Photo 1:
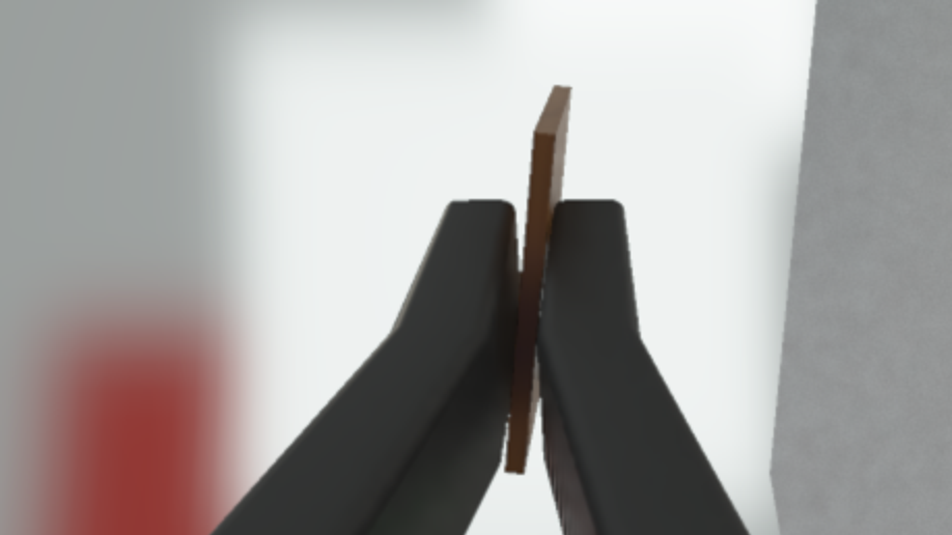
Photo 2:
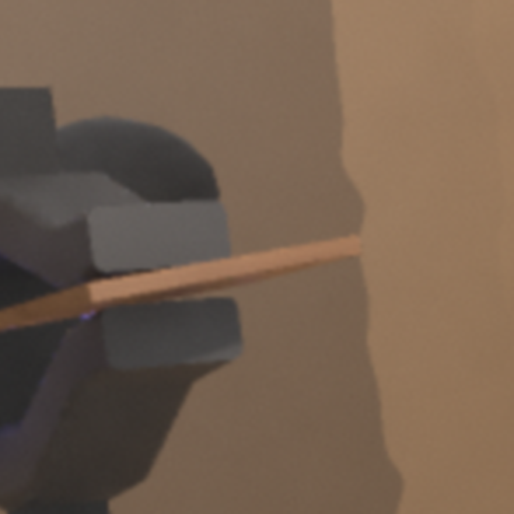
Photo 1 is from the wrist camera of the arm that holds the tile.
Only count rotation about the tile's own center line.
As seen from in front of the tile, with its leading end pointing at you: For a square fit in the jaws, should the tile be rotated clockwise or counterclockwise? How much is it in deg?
6.5° clockwise
